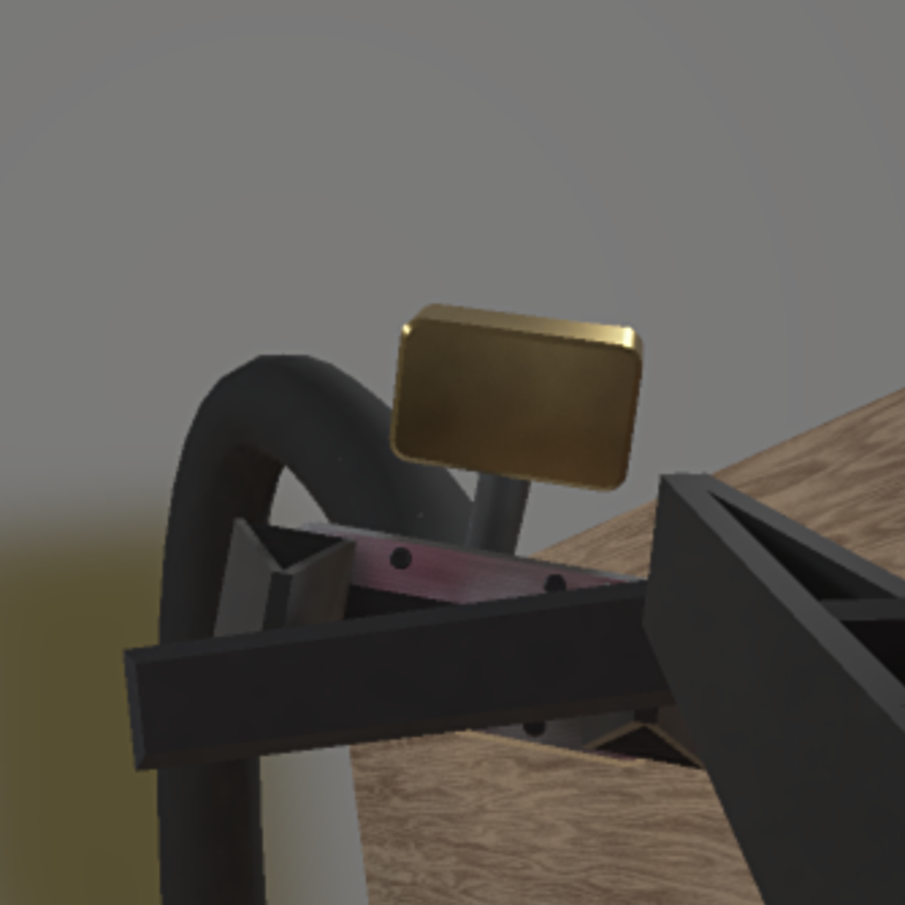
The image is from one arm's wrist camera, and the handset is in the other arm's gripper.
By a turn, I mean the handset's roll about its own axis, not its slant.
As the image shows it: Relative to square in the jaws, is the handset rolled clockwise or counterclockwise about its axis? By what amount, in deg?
18 degrees counterclockwise

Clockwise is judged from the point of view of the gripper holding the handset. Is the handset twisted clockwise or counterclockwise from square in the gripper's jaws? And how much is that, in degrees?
18 degrees clockwise
